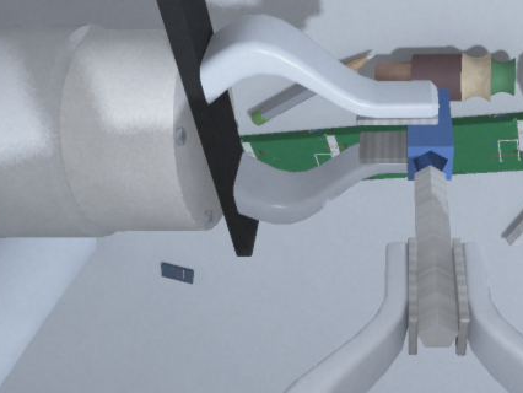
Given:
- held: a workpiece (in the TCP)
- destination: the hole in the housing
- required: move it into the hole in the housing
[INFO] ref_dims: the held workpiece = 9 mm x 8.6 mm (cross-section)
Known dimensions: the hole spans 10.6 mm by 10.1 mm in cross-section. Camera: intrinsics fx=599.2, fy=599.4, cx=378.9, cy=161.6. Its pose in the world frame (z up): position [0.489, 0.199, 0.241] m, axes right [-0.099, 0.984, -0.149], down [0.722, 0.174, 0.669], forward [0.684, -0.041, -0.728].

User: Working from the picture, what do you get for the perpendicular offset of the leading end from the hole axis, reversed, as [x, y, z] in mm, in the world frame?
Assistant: [-0.3, 0.3, 0.0]

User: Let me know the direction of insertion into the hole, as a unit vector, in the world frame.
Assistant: [-0.01, -0.13, -0.99]

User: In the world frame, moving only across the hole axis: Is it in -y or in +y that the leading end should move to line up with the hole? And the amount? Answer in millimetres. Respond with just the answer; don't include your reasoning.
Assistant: 0 mm

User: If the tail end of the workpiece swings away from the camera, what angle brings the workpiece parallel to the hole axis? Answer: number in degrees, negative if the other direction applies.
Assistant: 5

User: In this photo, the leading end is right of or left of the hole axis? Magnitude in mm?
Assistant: 0 mm

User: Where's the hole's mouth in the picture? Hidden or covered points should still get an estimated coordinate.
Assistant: (430, 163)

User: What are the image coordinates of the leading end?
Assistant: (429, 177)

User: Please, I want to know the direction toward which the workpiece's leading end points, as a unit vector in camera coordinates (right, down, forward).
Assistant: [0.03, -0.63, 0.78]

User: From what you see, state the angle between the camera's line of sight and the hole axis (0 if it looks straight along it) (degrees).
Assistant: 44°

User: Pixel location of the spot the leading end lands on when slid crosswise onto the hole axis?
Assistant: (430, 177)

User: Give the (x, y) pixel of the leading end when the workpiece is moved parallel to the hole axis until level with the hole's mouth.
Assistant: (429, 164)
